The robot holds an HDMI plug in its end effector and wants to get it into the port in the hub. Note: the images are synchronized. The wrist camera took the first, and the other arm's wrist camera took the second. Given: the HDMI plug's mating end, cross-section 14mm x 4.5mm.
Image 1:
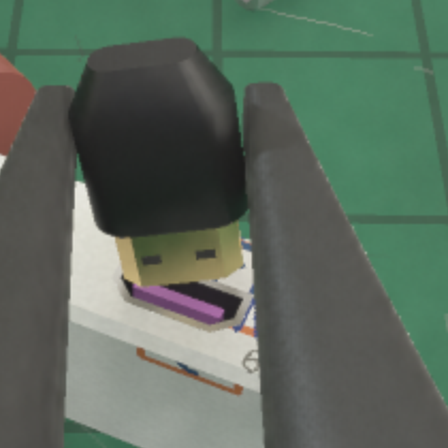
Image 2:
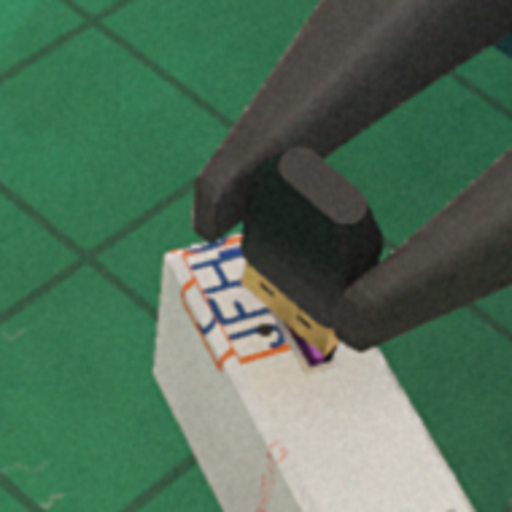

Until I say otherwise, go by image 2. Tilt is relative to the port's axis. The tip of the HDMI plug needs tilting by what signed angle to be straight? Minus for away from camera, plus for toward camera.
+14°
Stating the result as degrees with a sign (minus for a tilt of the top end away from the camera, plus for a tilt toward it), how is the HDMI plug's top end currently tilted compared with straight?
+14°
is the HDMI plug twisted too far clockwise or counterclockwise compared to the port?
counterclockwise
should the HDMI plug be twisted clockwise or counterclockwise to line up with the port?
clockwise
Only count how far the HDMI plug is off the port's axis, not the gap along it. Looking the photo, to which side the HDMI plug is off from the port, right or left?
Left
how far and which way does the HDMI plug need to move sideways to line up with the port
1.3 mm right
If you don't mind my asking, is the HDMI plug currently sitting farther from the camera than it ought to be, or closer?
closer
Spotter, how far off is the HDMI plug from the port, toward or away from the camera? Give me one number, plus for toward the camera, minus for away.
+0.9 mm
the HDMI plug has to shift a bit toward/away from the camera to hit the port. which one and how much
away, 0.9 mm
